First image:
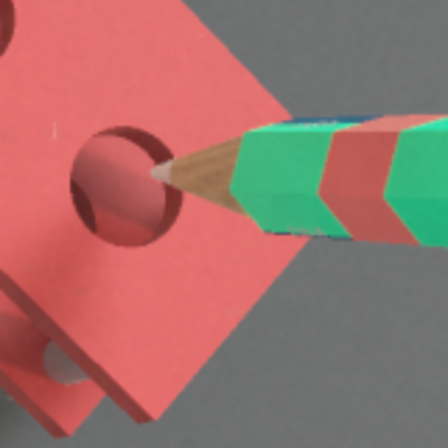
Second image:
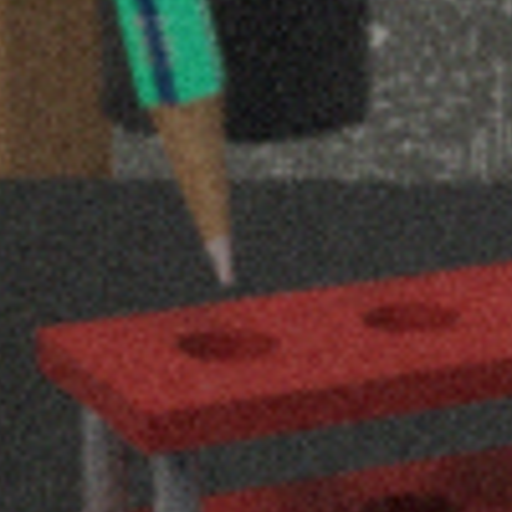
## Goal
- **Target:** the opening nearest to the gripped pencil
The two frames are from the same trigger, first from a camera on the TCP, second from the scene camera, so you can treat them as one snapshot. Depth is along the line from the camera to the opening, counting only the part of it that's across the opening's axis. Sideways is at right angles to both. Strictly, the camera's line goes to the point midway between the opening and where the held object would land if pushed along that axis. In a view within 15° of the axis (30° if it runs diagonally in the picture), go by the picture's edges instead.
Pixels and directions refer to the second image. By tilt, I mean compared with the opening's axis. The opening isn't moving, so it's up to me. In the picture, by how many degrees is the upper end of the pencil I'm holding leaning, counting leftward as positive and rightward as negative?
12°
